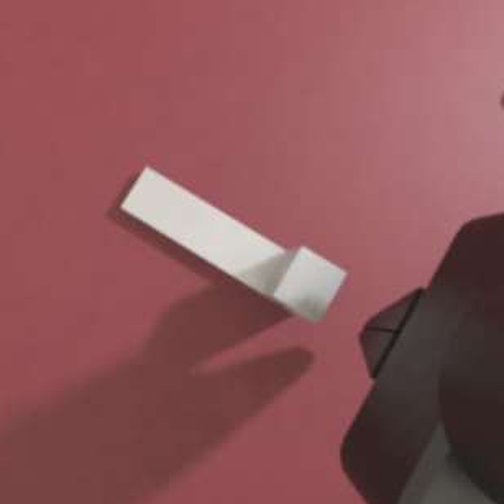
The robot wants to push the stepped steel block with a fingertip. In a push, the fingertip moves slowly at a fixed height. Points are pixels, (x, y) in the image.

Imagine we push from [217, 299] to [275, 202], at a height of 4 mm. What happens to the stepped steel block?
It slides, and turns clockwise by about 50° (seen from above).
